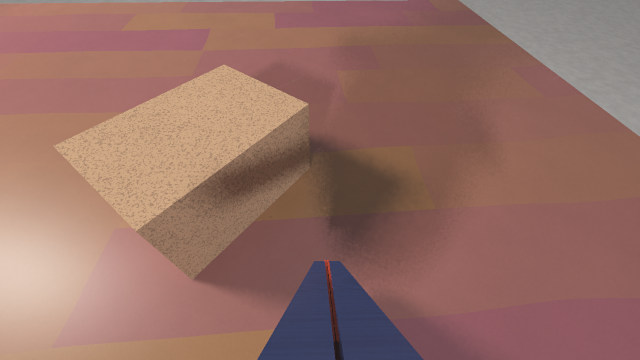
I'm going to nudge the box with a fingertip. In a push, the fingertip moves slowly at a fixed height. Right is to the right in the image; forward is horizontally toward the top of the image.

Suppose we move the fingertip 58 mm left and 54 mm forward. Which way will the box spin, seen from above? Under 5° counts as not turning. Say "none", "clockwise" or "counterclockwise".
none

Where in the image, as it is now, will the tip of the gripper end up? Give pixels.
[216, 167]
